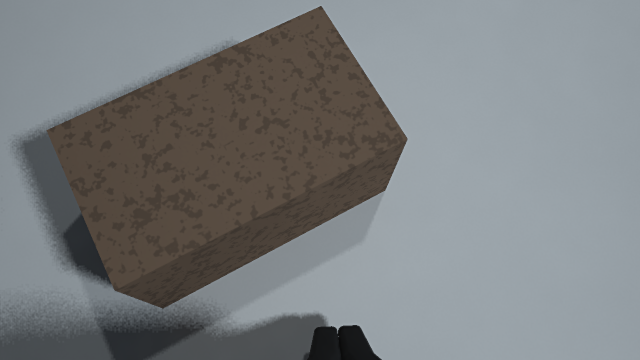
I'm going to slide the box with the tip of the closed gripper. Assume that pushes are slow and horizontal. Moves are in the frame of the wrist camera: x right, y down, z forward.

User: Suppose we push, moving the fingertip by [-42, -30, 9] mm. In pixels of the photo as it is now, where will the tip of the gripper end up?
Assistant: [203, 239]

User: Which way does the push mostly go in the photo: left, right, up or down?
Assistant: left

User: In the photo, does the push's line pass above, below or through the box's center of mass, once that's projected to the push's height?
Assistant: Below it

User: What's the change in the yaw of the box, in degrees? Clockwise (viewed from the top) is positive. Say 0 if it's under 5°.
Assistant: 20
